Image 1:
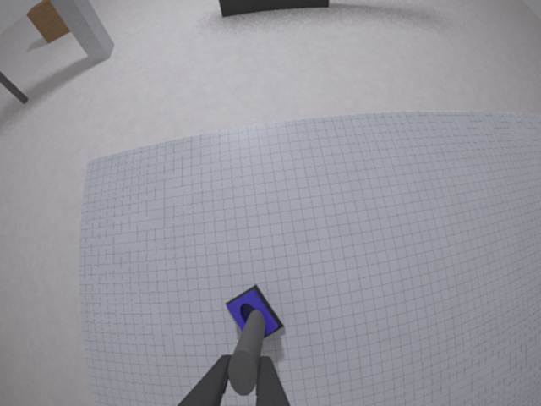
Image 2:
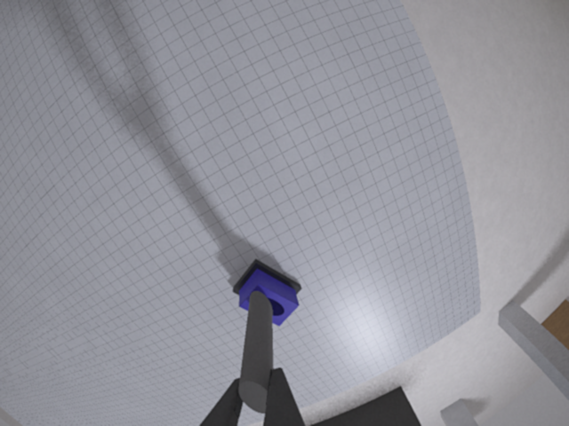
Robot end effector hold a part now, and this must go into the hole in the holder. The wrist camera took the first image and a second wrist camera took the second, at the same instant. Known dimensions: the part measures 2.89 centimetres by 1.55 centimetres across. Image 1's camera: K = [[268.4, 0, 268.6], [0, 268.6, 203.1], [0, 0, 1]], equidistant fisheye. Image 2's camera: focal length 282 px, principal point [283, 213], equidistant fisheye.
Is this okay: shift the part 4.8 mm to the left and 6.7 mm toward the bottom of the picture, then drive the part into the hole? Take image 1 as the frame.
No. That move goes the wrong way. Swing the part's rear end 9 degrees toward the top of the picture, pivoting on its tip. Twist it 33 degrees anticlockwise, as seen from its rear end. Move the part 4.8 mm to the left and 6.7 mm toward the top of the picture. Then push it straight in.
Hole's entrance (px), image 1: [251, 317]
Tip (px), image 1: [256, 325]
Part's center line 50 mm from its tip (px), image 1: [250, 345]
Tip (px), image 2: [261, 305]
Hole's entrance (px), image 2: [269, 306]
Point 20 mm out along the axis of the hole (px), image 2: [271, 322]
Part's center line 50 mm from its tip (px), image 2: [259, 344]
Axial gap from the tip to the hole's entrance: 4.2 mm
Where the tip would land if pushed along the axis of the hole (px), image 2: [260, 302]
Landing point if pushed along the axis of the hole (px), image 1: [256, 325]
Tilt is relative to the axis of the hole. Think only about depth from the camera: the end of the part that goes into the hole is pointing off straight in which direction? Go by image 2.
Away from the camera
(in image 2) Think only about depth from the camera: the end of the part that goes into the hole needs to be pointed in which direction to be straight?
Toward the camera
